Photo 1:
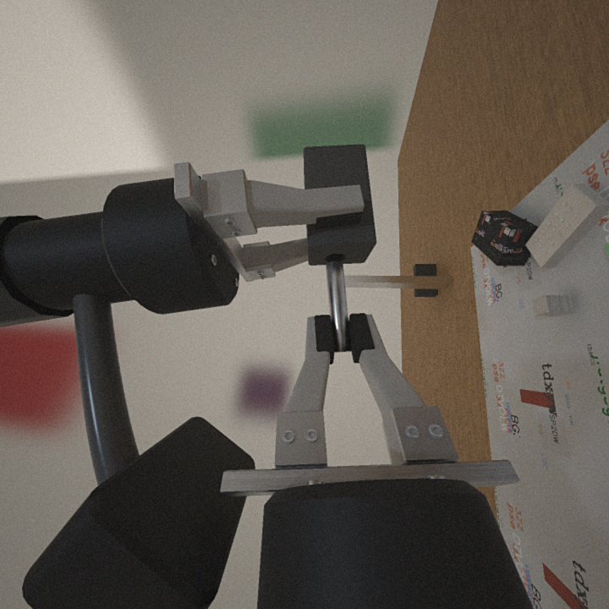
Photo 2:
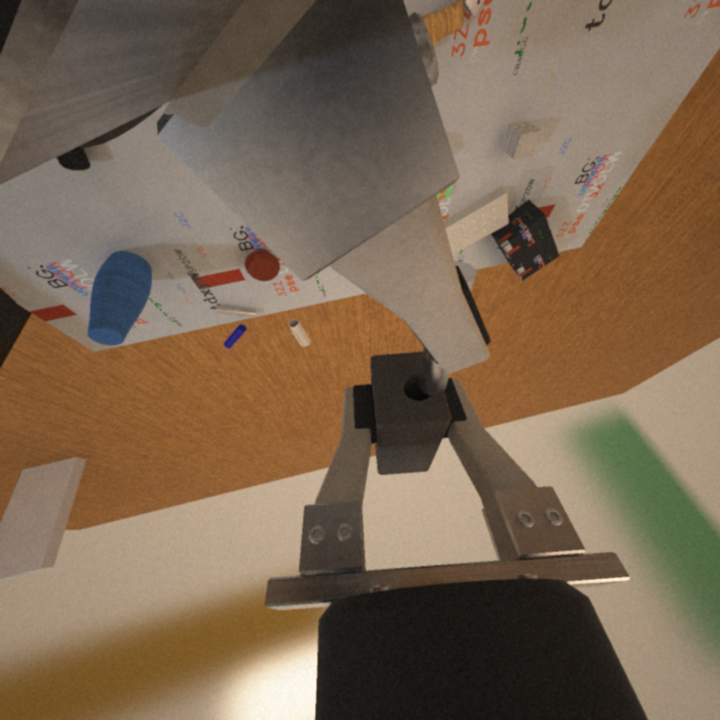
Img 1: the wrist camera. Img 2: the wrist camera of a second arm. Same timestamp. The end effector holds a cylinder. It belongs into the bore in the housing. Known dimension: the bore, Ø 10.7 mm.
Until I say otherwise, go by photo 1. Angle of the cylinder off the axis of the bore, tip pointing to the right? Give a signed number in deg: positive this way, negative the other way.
-1
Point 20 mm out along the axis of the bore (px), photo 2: x=424, y=354
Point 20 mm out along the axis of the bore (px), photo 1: x=338, y=293

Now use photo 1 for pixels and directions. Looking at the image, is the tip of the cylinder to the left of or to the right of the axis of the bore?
Left

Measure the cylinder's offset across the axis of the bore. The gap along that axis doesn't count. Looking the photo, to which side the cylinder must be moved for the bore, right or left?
Right
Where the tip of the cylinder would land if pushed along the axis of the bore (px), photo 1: x=334, y=262
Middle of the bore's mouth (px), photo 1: x=335, y=258
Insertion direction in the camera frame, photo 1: [-0.04, -0.98, 0.21]
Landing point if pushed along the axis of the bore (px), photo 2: x=431, y=386
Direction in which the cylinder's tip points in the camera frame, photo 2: [0.09, 0.63, 0.77]
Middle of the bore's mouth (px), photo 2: x=417, y=387
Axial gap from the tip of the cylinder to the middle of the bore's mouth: 2 mm
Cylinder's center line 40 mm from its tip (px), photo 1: x=340, y=335
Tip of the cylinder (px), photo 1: x=334, y=264

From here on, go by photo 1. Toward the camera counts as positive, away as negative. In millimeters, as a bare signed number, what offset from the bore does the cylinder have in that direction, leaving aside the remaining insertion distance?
-5

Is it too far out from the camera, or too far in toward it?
Too far out from the camera, 5 mm.
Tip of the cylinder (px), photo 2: x=432, y=384

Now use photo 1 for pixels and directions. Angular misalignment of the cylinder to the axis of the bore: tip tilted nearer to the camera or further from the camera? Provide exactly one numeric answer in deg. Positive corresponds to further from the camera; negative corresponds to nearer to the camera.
2

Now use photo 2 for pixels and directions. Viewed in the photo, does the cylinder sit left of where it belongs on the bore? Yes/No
No

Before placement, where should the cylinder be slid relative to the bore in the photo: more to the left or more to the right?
It should be slid more to the left.
